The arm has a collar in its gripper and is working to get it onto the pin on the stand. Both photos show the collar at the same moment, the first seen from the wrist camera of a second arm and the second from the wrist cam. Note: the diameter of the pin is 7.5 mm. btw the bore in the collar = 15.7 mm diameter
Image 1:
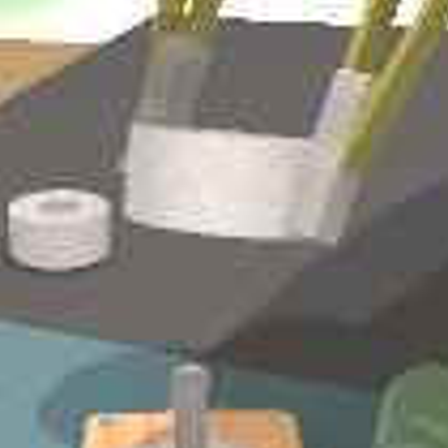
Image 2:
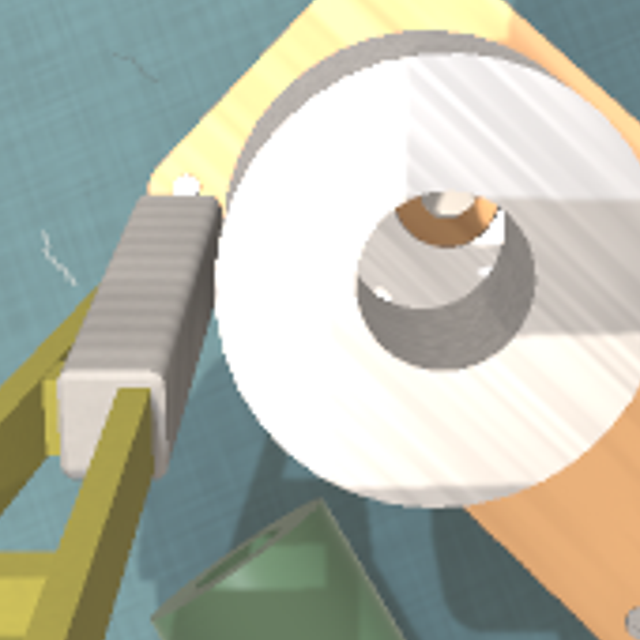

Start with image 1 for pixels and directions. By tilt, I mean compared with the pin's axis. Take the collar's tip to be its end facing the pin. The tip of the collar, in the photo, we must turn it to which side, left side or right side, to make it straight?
right
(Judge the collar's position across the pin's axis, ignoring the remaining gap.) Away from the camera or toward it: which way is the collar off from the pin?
away
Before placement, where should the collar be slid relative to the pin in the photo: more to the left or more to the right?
It should be slid more to the left.
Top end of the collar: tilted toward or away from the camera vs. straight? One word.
away
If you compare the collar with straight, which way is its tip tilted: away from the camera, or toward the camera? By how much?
Toward the camera, 14.3 degrees
